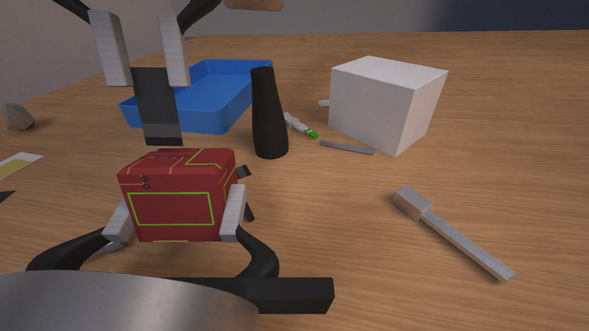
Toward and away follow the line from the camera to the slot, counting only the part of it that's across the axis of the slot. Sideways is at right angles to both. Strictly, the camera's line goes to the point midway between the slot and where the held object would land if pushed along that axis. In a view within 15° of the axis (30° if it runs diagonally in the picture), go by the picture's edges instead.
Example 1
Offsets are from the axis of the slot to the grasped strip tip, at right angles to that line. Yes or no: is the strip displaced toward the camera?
No
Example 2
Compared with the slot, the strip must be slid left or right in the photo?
Right
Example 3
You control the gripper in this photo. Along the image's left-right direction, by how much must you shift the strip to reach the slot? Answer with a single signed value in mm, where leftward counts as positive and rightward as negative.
-3 mm
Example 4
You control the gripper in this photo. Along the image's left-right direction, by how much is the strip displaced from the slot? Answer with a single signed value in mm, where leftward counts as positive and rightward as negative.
+3 mm
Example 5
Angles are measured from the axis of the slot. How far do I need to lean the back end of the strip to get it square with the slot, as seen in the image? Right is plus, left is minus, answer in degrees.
-1.9°
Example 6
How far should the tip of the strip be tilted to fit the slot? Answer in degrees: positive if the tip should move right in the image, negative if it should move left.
+1.9°
